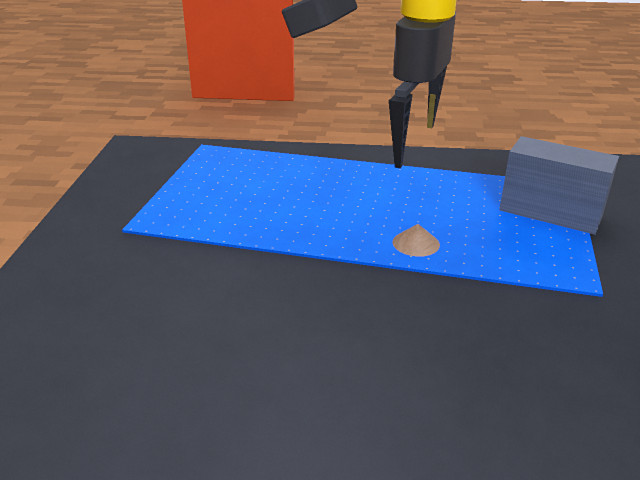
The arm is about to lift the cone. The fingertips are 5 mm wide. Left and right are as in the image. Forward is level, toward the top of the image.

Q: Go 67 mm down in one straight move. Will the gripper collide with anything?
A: No
